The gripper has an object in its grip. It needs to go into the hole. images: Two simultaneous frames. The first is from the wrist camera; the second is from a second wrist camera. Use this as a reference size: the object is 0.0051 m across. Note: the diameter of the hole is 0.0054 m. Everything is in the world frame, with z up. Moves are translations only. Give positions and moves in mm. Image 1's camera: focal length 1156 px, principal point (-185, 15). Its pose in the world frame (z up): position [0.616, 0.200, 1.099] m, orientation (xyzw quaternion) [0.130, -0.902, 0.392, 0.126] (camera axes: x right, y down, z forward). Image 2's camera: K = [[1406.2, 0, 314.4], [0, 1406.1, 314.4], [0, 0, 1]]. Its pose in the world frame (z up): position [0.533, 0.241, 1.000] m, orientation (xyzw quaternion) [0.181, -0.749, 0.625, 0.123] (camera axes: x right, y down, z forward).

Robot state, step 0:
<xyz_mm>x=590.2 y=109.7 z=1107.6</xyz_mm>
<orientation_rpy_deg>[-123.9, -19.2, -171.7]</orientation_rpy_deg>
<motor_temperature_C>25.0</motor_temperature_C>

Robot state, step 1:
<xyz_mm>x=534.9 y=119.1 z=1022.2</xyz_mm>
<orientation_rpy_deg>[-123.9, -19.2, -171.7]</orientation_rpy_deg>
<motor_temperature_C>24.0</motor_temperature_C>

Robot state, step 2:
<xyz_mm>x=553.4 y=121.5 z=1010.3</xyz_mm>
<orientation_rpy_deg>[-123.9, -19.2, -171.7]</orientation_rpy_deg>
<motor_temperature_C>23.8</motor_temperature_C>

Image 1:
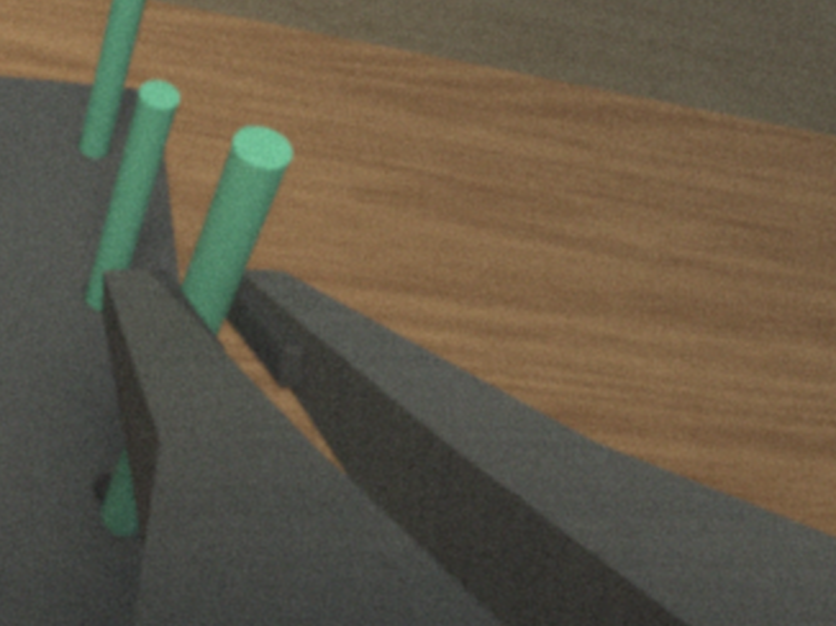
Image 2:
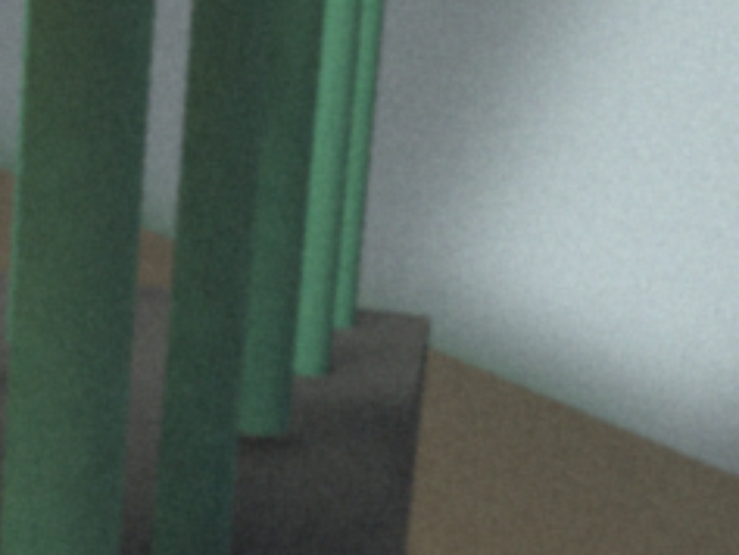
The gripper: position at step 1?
x=534.9 y=119.1 z=1022.2
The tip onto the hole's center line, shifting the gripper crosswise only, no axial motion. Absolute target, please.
x=553.6 y=116.9 z=1010.2
